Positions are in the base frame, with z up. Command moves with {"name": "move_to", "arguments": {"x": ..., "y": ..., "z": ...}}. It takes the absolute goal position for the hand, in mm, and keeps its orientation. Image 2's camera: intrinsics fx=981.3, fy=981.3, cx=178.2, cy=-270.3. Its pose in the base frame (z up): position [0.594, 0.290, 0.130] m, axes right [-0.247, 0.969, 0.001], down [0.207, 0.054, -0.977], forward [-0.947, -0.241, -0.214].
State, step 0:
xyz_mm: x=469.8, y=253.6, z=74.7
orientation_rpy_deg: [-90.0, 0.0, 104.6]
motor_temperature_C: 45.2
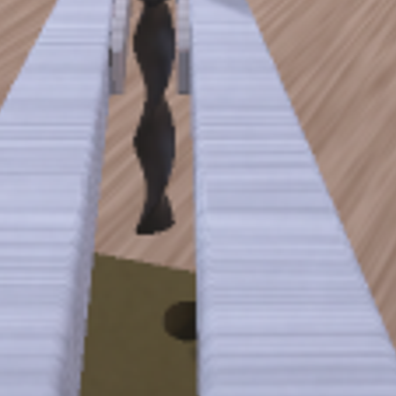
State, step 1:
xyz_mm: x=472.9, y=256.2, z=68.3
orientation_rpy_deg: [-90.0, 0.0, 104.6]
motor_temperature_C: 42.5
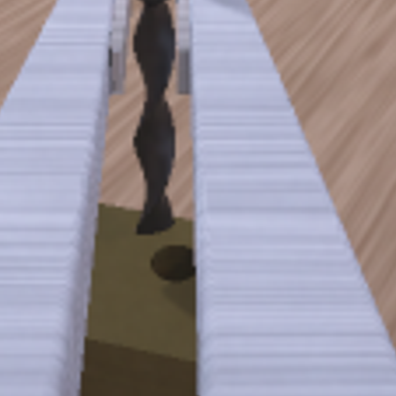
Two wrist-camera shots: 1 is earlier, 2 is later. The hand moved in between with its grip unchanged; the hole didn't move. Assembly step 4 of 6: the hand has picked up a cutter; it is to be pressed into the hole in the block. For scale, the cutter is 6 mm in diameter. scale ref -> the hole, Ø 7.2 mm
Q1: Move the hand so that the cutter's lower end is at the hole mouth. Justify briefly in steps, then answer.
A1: Now at x=472.9, y=256.2, z=68.3
Move by x=-1.2, y=2.8, z=-6.3
x: 472.9 - 1.2 = 471.7
y: 256.2 + 2.8 = 259.0
z: 68.3 - 6.3 = 62.0
Answer: {"name": "move_to", "arguments": {"x": 471.7, "y": 259.0, "z": 62.0}}
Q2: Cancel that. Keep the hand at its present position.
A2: {"name": "move_to", "arguments": {"x": 472.9, "y": 256.2, "z": 68.3}}
